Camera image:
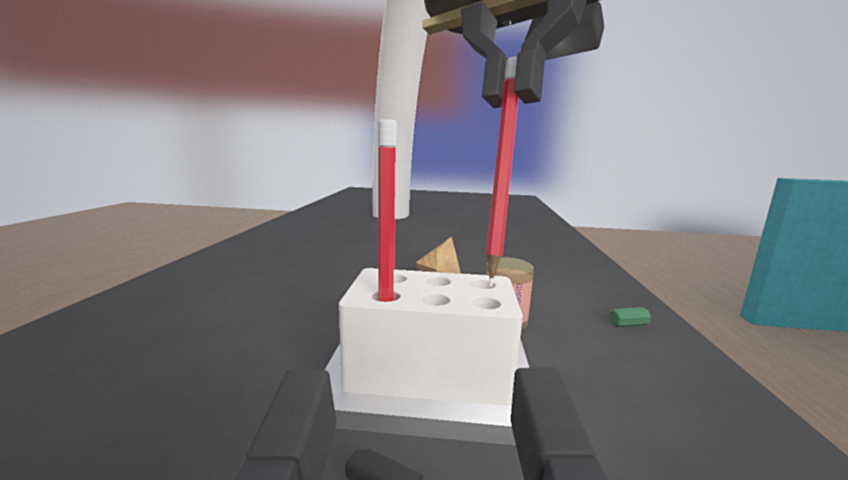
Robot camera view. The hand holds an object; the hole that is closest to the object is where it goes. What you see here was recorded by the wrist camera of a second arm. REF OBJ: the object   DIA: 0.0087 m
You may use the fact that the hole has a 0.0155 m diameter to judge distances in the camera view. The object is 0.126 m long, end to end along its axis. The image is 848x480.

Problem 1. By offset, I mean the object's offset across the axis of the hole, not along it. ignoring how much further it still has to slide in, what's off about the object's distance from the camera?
it's too far

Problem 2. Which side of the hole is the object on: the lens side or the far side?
the far side

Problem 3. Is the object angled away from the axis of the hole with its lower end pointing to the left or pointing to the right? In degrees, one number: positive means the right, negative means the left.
-1.2

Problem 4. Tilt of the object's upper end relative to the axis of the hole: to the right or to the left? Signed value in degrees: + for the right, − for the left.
1.2

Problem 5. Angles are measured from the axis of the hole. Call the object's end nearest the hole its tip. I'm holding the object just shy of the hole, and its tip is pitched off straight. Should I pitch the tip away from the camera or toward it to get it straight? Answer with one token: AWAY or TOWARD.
AWAY

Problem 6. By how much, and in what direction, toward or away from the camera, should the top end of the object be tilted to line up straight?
19.5° toward the camera

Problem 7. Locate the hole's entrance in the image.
(486, 302)

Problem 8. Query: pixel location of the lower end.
(490, 286)

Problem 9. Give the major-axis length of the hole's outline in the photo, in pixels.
30 px

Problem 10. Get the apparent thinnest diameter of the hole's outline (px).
12 px

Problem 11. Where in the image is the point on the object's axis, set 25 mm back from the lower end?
(495, 240)

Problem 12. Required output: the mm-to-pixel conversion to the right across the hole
1.9

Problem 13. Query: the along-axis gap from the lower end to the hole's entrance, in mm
7 mm

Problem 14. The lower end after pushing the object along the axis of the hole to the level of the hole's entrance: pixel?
(489, 299)

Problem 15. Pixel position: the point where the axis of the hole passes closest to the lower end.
(487, 289)

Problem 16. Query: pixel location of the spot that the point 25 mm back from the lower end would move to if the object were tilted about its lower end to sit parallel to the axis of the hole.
(494, 241)
